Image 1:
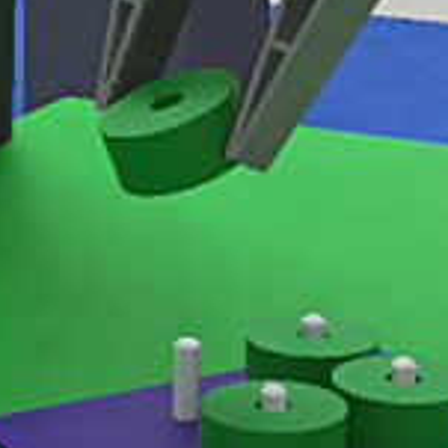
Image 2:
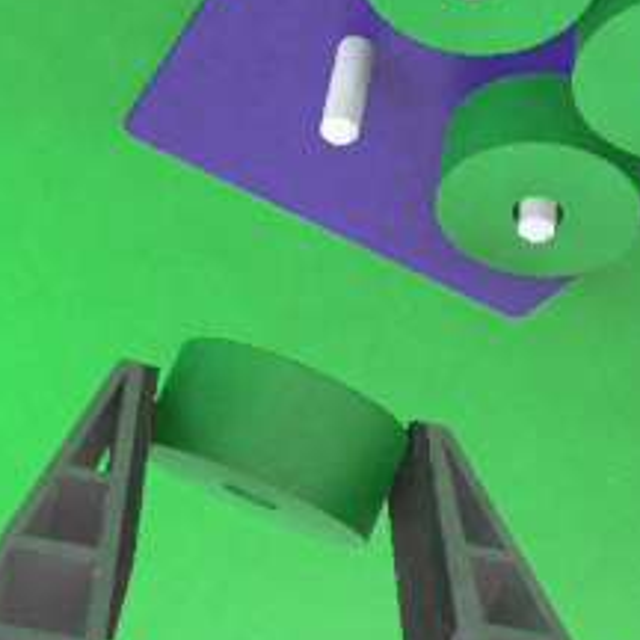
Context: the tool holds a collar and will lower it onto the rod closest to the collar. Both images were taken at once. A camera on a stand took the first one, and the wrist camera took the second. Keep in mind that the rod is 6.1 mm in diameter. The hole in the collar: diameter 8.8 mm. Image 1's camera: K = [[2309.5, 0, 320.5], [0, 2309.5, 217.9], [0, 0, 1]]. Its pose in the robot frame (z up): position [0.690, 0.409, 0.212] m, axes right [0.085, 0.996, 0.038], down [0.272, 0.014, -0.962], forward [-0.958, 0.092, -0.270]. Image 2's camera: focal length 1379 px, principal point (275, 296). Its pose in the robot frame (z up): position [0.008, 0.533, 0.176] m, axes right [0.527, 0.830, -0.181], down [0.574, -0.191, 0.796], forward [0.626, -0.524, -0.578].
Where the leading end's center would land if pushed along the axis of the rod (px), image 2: (345, 151)
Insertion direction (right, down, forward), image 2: [0.18, -0.80, 0.58]
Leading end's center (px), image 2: (295, 392)
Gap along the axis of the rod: 47 mm
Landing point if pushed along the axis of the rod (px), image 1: (184, 345)
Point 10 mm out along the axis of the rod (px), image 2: (328, 182)
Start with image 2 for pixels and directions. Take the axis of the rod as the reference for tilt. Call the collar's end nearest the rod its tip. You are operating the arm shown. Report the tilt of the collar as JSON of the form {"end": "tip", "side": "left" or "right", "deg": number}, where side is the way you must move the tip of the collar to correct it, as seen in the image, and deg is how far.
{"end": "tip", "side": "left", "deg": 11}
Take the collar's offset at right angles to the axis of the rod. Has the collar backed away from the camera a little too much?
Yes
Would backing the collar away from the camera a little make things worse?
Yes
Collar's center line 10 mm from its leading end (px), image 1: (175, 125)
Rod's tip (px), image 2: (338, 136)
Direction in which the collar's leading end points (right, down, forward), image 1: [0.30, 0.86, 0.40]
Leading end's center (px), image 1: (188, 161)
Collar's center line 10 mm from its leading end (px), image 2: (268, 455)
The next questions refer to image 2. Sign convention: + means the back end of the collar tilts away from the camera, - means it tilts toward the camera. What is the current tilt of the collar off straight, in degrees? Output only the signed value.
+19
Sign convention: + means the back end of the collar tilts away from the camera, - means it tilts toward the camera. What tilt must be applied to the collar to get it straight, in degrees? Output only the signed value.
-19
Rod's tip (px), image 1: (187, 340)
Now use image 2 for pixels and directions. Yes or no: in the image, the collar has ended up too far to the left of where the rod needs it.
No
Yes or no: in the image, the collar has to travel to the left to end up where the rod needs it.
Yes
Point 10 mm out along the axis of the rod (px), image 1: (188, 302)
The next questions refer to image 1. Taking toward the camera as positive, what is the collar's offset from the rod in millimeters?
4 mm
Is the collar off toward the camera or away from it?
toward
